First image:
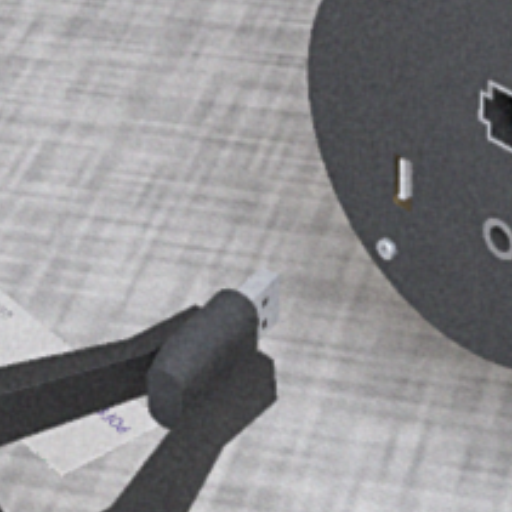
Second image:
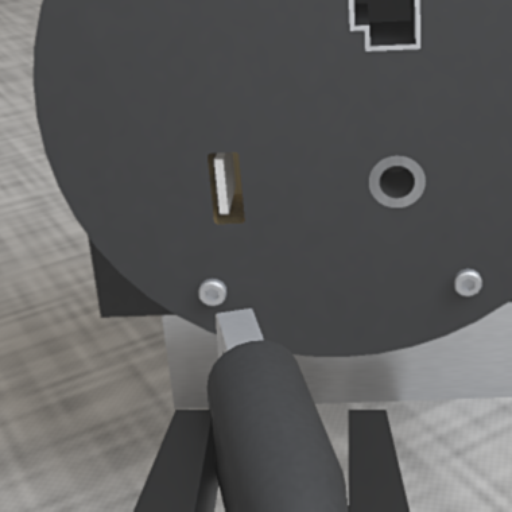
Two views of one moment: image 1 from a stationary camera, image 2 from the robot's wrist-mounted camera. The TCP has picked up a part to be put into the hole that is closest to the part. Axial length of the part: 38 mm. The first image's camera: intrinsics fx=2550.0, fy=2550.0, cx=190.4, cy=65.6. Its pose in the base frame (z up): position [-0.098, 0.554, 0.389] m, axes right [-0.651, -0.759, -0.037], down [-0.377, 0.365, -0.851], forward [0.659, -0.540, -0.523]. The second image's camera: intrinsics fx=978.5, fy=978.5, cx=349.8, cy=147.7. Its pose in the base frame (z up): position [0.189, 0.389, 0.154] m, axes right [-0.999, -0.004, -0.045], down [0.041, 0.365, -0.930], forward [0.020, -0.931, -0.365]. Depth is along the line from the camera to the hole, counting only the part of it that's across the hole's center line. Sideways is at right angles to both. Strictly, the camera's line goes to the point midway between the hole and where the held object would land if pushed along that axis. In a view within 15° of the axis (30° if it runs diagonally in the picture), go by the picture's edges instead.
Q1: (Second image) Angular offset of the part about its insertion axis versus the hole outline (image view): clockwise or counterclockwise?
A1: clockwise

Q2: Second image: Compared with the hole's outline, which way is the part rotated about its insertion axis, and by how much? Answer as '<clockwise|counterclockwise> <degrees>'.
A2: clockwise 2.6

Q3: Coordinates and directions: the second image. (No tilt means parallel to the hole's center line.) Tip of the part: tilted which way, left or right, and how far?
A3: 15.5° to the left

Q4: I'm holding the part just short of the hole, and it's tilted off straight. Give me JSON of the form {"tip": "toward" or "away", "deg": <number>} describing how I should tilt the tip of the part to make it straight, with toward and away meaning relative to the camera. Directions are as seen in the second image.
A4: {"tip": "toward", "deg": 4.5}

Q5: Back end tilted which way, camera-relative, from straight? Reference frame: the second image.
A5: Toward the camera.

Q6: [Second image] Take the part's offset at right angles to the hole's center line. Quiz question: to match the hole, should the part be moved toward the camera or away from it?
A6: Toward it

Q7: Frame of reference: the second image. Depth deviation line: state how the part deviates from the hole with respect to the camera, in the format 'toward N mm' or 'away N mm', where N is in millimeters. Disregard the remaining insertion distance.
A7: away 1.5 mm
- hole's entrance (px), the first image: (402, 182)
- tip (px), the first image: (270, 293)
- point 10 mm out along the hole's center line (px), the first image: (367, 201)
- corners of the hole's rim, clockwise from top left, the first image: (393, 152), (411, 162), (410, 212), (393, 202)
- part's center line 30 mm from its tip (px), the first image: (187, 376)
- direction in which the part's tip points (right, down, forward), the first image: [0.55, -0.46, 0.70]
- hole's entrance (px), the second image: (226, 188)
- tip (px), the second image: (236, 352)
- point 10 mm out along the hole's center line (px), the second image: (218, 215)
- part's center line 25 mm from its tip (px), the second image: (278, 485)
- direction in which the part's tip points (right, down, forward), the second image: [-0.27, -0.35, 0.90]
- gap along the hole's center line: 42.5 mm
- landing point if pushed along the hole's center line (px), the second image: (265, 206)
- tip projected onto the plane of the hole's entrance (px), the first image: (423, 208)
